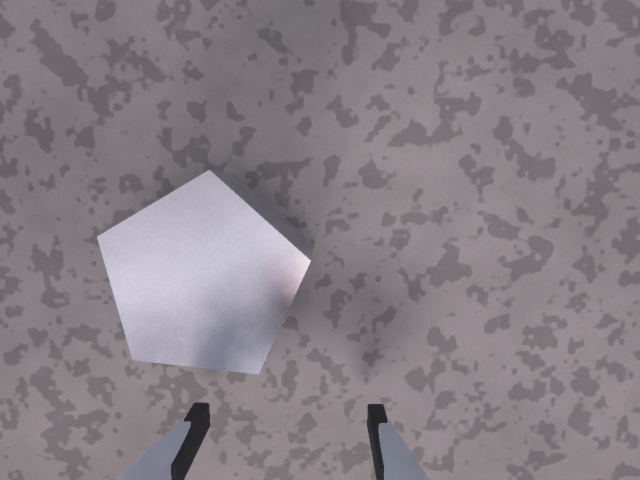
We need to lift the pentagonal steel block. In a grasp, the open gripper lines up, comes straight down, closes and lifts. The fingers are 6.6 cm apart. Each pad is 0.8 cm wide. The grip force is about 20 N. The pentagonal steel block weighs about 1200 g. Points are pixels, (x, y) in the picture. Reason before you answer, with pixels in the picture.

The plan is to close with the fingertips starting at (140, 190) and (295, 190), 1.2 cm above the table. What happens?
Way in: clear.
The fingers overlap it by 2.6 cm from their tips.
They meet a corner or a slope.
That's too steep for friction to hold.
Answer: It slips out as the fingers close.
